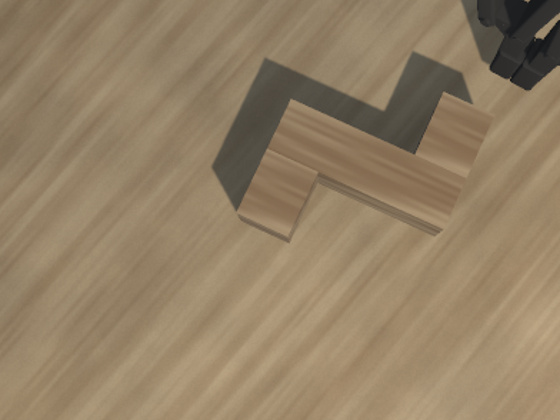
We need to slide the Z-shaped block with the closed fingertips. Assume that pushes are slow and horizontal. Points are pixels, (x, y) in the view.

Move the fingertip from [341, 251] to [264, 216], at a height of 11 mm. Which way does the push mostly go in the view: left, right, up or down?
left

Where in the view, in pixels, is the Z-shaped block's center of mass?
[364, 169]

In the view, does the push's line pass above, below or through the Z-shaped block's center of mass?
Below it

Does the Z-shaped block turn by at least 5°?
Yes
